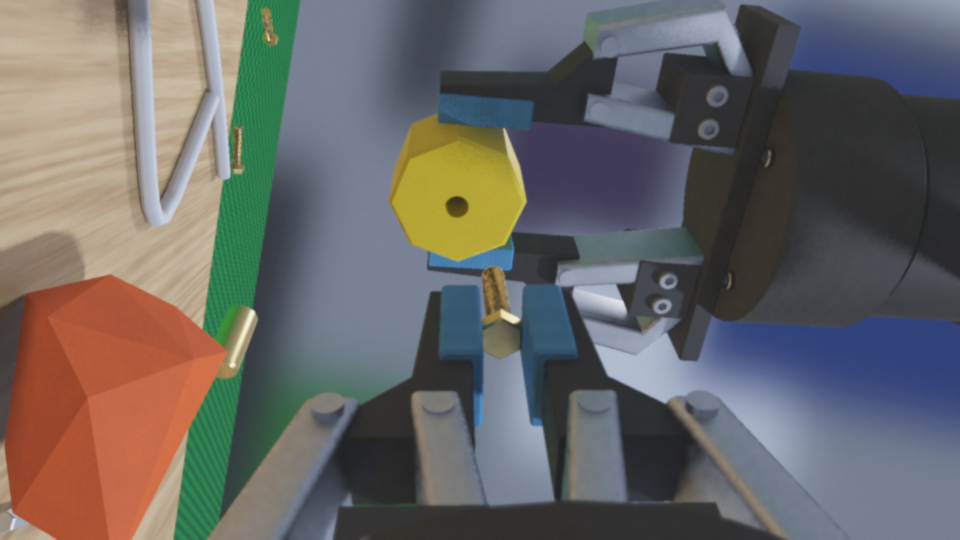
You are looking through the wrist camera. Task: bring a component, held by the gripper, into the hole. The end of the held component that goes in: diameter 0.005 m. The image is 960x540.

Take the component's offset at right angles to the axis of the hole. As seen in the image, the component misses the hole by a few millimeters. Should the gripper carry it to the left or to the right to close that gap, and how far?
To the left, 8 mm

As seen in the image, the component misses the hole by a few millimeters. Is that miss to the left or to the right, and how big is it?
To the right, 8 mm

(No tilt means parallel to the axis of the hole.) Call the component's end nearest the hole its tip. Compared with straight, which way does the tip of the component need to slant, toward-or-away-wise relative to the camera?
Toward the camera

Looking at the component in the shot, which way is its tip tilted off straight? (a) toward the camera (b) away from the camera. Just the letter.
b

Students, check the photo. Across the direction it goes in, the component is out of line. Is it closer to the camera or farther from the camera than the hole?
Farther

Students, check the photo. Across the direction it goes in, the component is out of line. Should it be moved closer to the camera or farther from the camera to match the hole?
Closer

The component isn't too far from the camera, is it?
Yes, it is.
